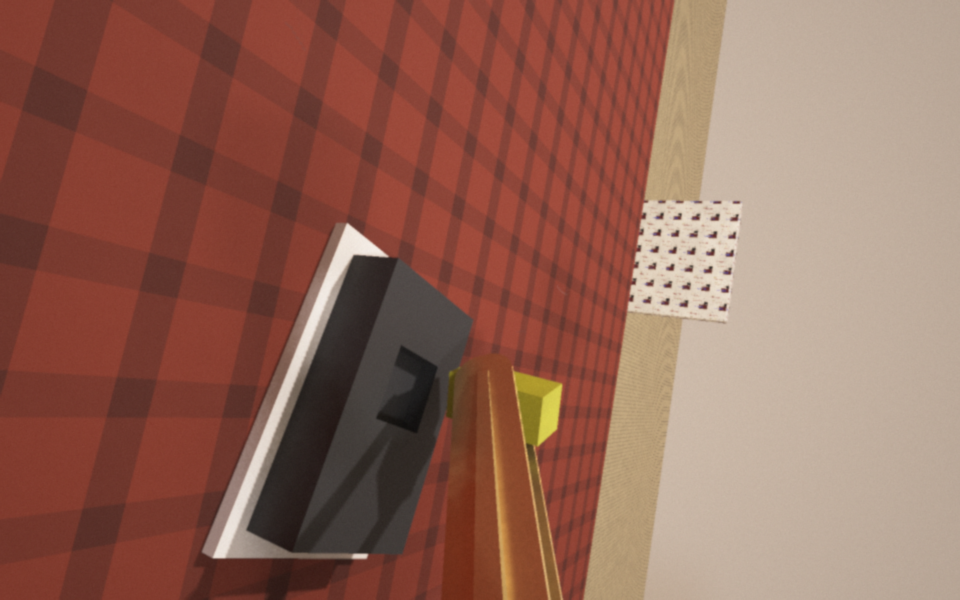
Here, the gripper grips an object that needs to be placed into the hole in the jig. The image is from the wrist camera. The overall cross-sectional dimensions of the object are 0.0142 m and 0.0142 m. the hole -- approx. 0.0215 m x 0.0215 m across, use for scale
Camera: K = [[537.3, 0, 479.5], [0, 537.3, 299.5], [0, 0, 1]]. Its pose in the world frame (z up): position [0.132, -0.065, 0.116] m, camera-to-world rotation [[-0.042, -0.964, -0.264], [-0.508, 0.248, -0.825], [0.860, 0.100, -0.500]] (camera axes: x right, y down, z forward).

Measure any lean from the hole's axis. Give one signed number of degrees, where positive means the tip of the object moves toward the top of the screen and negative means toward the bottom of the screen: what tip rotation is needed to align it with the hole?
-3.4

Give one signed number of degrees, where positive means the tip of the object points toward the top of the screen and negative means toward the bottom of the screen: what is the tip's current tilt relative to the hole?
3.4

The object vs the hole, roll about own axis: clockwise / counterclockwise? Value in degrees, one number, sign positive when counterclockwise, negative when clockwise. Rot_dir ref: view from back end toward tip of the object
30.7

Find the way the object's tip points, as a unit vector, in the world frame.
[0.07, 0.01, -1.00]

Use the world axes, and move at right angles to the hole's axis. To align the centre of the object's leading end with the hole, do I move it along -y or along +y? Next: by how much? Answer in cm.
1.32 cm +y

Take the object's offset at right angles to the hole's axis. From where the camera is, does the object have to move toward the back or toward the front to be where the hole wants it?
front

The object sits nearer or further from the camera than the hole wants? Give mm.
Further, 12.8 mm.

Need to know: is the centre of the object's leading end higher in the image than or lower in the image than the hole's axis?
Higher

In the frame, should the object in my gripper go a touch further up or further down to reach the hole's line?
down

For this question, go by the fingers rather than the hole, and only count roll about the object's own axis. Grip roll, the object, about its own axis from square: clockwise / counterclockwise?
Clockwise

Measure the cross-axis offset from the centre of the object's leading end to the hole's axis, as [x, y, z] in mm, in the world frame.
[2.8, 13.2, 0.0]
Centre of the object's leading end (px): (460, 388)
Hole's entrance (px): (409, 390)
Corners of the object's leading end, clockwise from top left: (449, 371), (473, 360), (470, 402), (445, 416)
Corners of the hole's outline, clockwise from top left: (401, 344), (438, 366), (417, 433), (375, 418)
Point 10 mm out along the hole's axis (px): (437, 397)
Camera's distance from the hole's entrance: 16.2 cm
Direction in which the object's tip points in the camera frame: [-0.87, -0.17, 0.47]
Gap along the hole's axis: 0.92 cm
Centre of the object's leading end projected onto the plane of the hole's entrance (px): (435, 382)
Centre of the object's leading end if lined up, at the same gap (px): (434, 396)
